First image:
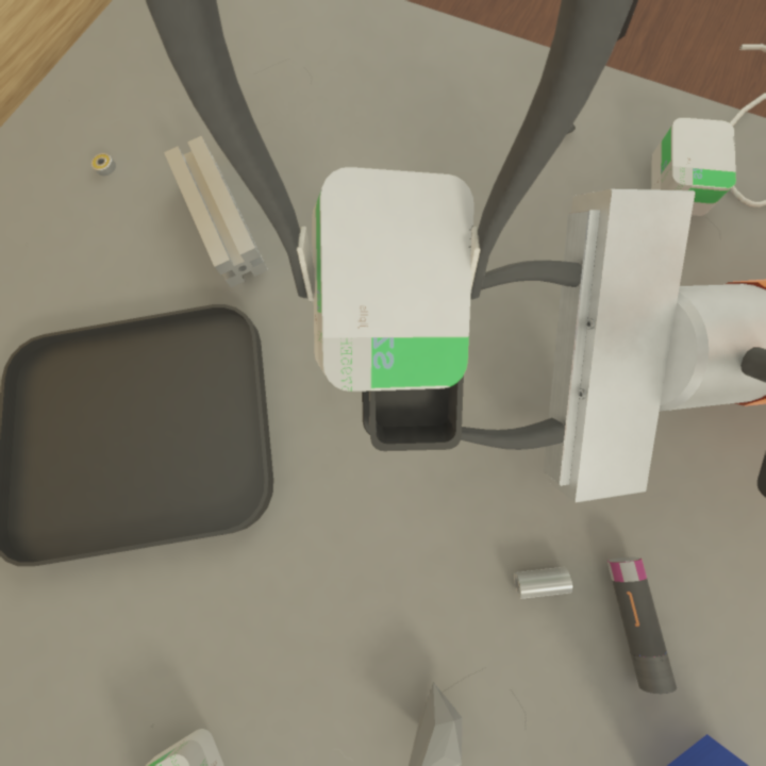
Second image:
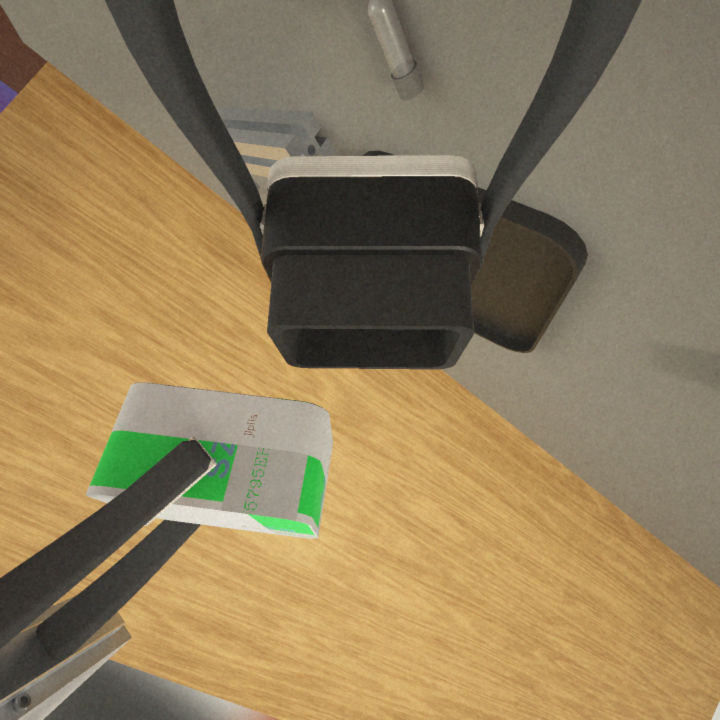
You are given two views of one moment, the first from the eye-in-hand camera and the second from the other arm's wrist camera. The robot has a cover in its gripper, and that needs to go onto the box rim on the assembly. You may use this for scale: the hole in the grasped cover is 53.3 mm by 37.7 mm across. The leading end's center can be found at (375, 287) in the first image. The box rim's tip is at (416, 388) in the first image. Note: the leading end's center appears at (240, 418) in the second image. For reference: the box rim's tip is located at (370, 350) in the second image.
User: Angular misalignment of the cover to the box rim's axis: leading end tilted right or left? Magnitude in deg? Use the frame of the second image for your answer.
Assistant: right, 7°
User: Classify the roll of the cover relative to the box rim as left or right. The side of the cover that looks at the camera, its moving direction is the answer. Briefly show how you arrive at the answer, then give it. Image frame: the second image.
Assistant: Across its leading end, its midline runs from (152, 407) to (331, 429)
Matched to the box rim, that would run from (153, 408) to (331, 428)
So it's rolled about 2° right
Answer: right
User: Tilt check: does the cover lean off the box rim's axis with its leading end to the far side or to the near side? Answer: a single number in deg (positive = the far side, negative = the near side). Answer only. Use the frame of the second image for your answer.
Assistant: 10
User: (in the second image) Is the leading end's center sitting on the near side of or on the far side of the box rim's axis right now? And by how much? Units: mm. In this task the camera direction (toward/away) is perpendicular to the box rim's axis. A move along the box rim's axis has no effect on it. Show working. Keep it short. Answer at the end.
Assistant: The second image: leading end at (240, 418), box rim at (370, 350)
The first image: leading end at (375, 287), box rim at (416, 388)
Let g be the gap along the axis, d the offset away from the second image's camera, and s the offset to the right in the second image
s ≈ -35.9 mm
In the second image it looks 21.0 mm out along the axis: 0.95 g + 0.32 d + 0.05 s = 21.0
In the first image it looks -0.6 mm across the axis (right is positive): -0.86 d - 0.51 s = -0.6
Solving: g = 16.6 mm, d = 22.0 mm
Answer: far side, 22.0 mm
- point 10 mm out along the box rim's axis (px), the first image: (419, 396)
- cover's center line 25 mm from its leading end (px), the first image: (395, 285)
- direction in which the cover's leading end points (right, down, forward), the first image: [-0.22, -0.17, 0.96]
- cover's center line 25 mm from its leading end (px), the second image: (218, 503)
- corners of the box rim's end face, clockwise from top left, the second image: (262, 325), (478, 326), (452, 369), (289, 368)
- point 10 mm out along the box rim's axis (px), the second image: (369, 385)
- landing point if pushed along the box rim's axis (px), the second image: (246, 365)
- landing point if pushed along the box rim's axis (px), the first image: (374, 284)
